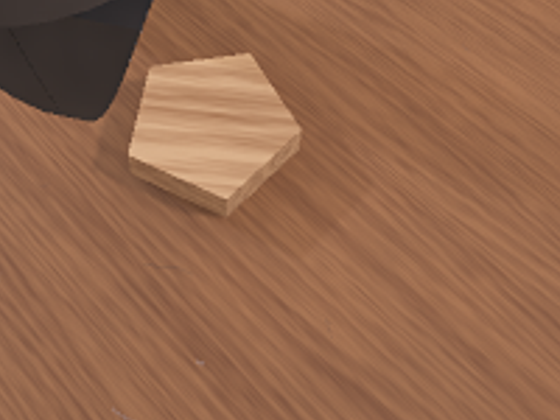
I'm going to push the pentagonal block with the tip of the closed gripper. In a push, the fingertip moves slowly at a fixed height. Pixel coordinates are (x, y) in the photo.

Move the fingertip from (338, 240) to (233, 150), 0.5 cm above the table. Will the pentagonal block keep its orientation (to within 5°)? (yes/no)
yes
